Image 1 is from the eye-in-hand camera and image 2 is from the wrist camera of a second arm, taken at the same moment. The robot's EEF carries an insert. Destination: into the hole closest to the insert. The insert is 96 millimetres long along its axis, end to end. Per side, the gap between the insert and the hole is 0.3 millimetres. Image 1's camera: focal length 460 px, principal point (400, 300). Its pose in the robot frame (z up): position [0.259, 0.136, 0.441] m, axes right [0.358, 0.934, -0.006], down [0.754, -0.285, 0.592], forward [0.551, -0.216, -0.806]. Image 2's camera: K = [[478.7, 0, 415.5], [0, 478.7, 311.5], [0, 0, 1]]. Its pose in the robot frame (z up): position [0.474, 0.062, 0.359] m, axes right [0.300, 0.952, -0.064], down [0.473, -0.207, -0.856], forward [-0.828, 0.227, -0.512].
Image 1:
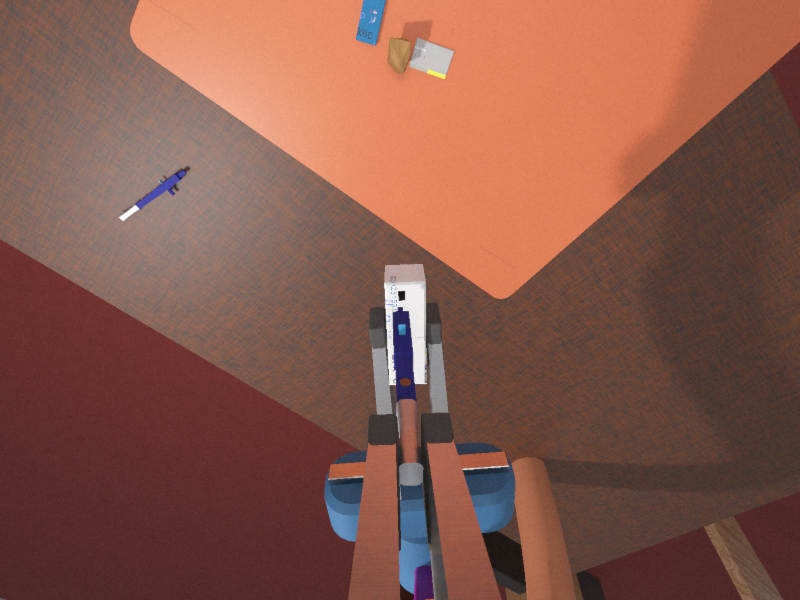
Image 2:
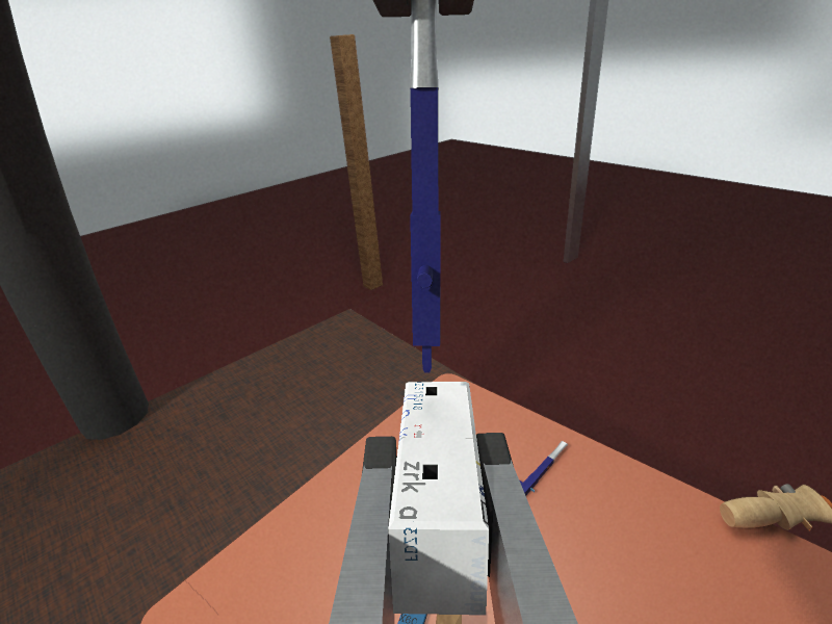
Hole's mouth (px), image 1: (401, 295)
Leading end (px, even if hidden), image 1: (400, 309)
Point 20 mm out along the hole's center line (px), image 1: (402, 315)
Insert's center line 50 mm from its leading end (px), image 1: (404, 373)
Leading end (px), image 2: (427, 371)
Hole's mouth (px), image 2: (431, 391)
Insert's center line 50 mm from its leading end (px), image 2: (425, 181)
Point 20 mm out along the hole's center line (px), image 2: (430, 325)
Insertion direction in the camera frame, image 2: [0.03, 0.94, 0.34]
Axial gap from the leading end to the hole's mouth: 7.9 mm
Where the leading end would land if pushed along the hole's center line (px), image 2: (427, 396)
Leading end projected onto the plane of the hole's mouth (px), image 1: (399, 301)
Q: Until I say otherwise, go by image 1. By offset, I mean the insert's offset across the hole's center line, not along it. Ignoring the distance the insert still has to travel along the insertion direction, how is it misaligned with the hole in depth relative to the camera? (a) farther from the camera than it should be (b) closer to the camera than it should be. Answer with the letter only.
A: a
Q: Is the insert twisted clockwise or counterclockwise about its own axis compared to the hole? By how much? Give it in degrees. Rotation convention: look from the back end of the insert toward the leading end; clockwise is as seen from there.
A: Hard to tell from this view: somewhere between 26° clockwise and 3° counterclockwise. A closer look or another angle would help.
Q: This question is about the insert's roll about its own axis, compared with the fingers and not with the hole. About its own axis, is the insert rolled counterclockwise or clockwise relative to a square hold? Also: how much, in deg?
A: Hard to tell from this view: somewhere between 12° clockwise and 18° counterclockwise. A closer look or another angle would help.
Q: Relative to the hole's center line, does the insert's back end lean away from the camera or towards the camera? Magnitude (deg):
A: 0°
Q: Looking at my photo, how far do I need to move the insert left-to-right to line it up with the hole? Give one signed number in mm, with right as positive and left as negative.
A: +1.1 mm
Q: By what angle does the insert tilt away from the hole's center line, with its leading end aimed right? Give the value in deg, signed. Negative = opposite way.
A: -1
